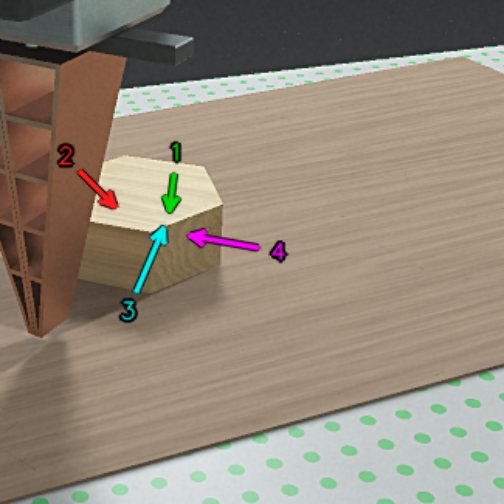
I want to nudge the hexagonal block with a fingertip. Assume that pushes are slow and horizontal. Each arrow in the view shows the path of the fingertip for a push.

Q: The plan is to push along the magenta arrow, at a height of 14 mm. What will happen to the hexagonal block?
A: It slides along with almost no turn.
